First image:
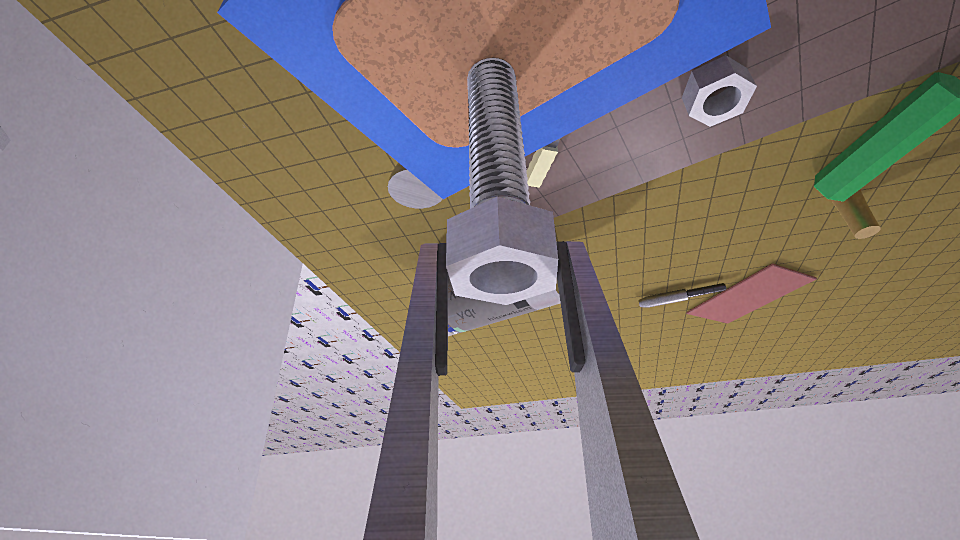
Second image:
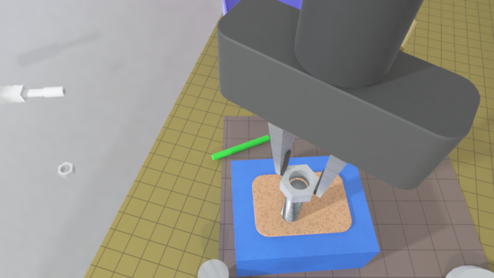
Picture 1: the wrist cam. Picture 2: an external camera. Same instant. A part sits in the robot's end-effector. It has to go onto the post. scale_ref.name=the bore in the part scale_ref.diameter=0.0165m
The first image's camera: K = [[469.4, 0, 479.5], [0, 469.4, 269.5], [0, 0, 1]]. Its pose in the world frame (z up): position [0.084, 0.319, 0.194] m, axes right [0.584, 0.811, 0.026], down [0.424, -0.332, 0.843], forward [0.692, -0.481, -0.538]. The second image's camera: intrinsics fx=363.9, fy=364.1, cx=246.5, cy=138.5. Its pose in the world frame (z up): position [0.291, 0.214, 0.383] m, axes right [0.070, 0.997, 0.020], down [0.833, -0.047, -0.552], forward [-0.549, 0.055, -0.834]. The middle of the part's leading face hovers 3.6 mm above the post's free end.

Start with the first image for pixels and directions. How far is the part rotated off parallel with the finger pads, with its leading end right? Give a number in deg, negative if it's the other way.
+1
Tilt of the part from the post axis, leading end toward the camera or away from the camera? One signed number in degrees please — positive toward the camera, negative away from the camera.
+2
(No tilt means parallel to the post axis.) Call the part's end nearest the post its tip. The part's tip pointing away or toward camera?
toward
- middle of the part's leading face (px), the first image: (501, 232)
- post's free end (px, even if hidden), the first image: (500, 217)
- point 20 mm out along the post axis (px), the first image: (504, 284)
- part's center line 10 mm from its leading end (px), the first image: (502, 265)
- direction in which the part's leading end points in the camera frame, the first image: [-0.01, -0.87, 0.50]
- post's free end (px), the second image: (298, 187)
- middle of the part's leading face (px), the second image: (297, 187)
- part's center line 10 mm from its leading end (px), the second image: (299, 181)
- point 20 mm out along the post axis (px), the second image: (301, 176)
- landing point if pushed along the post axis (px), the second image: (297, 189)
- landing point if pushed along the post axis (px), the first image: (500, 221)
